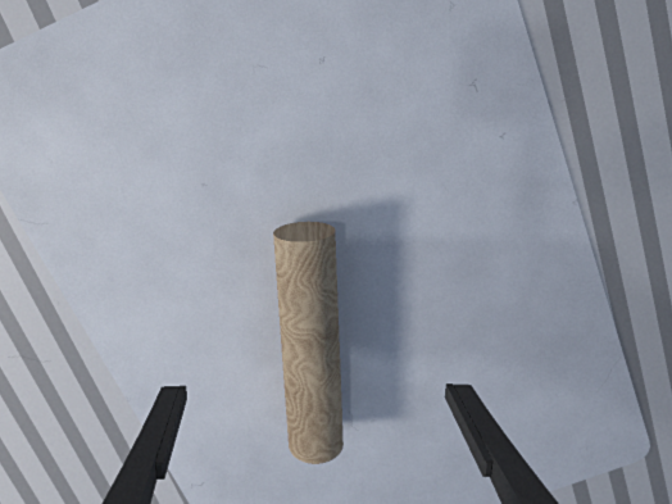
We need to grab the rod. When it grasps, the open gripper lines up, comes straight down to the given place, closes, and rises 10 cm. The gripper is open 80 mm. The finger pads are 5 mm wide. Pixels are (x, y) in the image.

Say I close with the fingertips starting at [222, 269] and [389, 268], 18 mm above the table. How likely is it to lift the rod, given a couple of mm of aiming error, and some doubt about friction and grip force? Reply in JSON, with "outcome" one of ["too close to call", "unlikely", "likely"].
{"outcome": "too close to call"}
